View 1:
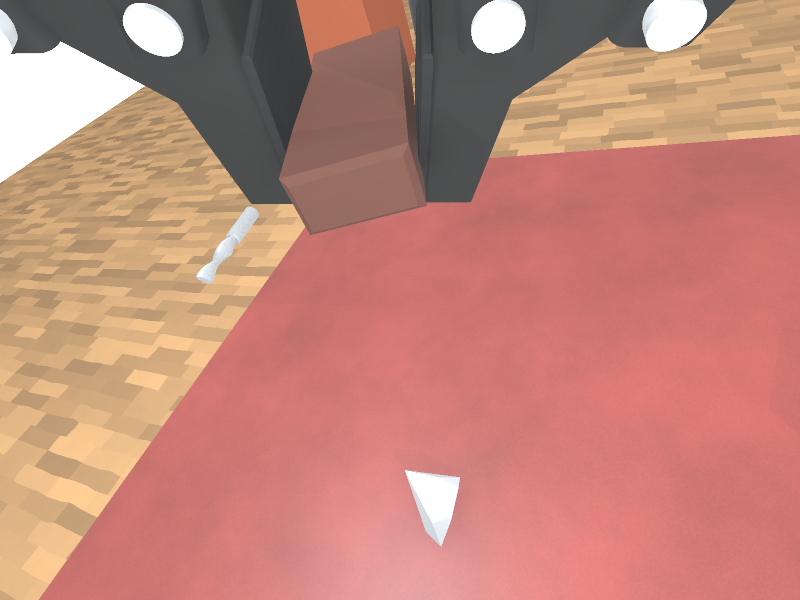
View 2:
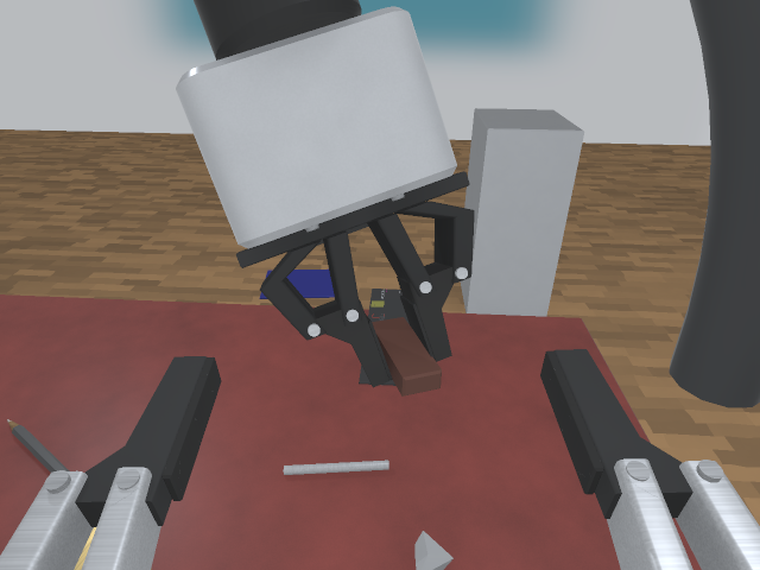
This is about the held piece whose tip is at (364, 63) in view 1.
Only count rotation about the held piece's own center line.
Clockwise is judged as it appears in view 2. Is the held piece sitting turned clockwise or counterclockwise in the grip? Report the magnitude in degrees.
15° clockwise
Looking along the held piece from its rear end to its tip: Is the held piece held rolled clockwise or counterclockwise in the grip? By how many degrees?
15° counterclockwise
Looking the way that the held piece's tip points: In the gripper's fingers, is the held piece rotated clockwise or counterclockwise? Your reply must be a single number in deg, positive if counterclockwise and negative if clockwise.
+15
